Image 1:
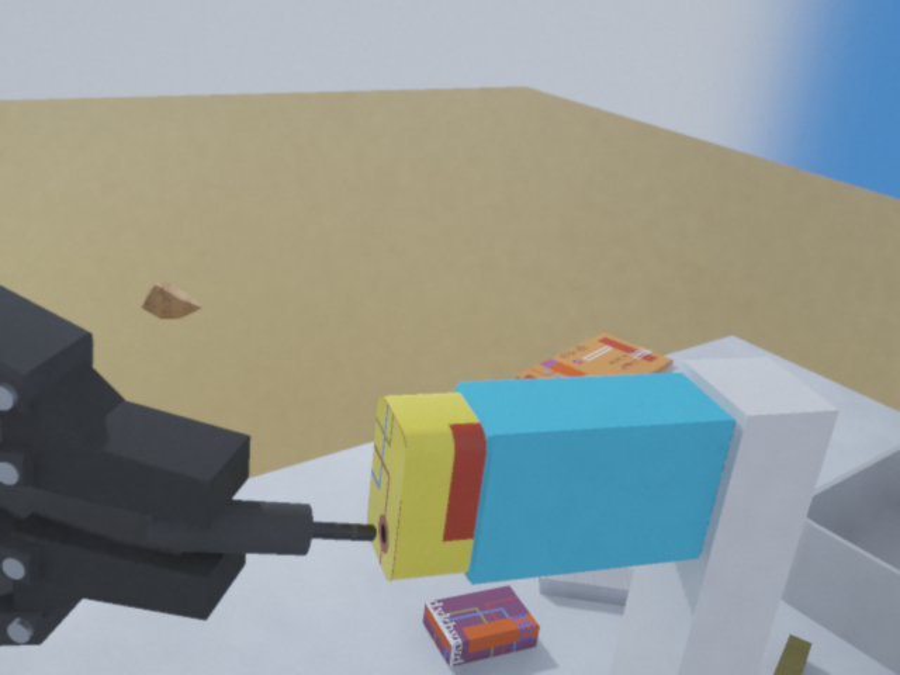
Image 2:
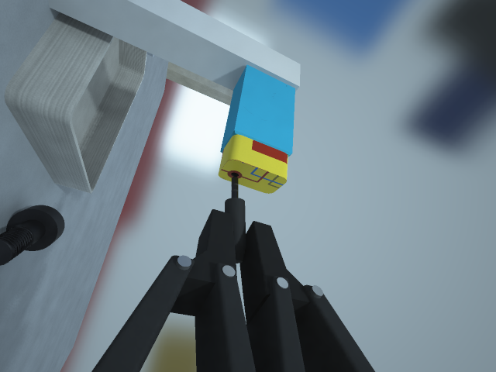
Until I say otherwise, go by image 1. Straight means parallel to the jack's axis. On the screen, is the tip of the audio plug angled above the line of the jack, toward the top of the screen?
No
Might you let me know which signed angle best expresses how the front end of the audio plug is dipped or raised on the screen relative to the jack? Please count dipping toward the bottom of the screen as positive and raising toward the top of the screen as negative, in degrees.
+8°
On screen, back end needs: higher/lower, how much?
Lower, 8°
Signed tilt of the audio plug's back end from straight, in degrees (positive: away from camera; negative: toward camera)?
-4°
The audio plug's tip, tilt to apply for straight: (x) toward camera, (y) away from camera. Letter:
x
